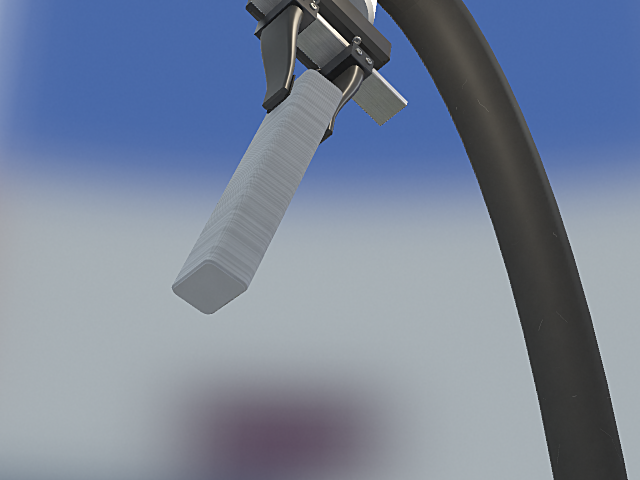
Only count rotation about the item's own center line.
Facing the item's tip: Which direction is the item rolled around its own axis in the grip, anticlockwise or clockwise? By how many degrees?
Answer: Anticlockwise, 7.3°
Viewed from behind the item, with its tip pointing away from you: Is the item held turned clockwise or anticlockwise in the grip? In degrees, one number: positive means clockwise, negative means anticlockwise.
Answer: 7.3
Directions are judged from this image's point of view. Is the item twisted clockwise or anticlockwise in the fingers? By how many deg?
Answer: Anticlockwise, 7.3°
